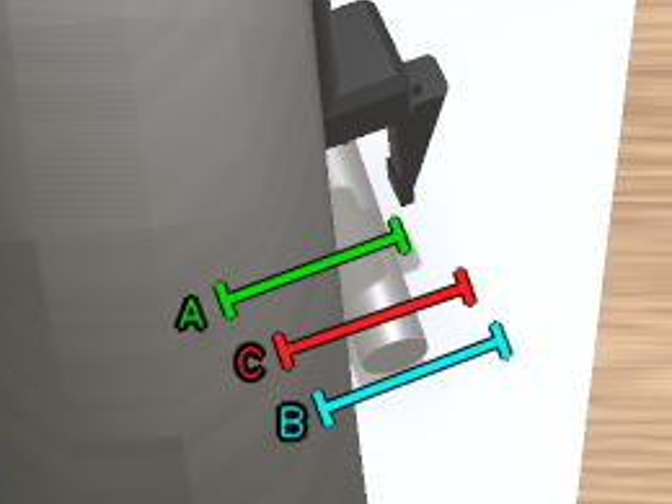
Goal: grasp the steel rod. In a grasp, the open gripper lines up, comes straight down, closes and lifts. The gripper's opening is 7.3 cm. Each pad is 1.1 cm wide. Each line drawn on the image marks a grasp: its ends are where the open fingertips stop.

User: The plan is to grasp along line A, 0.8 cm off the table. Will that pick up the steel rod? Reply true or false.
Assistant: true
